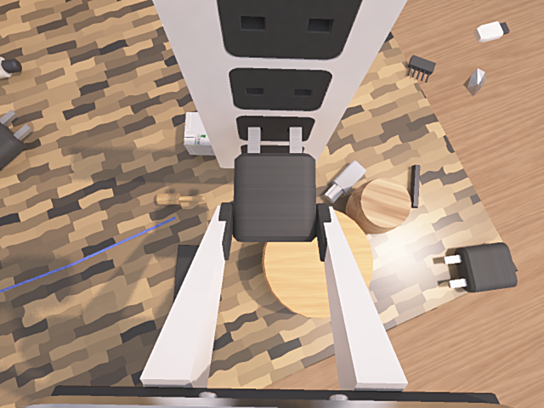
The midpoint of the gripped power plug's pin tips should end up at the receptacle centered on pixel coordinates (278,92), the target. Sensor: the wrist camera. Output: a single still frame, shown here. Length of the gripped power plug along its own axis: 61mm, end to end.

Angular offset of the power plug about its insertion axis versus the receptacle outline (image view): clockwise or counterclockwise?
counterclockwise
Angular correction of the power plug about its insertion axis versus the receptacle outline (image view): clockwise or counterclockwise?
clockwise
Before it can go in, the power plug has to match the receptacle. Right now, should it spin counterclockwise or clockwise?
clockwise
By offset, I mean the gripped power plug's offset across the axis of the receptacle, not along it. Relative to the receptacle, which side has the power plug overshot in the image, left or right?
Left
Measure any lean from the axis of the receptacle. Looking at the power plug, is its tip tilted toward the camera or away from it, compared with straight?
toward
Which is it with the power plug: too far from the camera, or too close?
Too far from the camera, 24.9 mm.
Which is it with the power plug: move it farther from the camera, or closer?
Move it closer to the camera, 24.9 mm.
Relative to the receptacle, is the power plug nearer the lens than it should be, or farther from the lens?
Farther
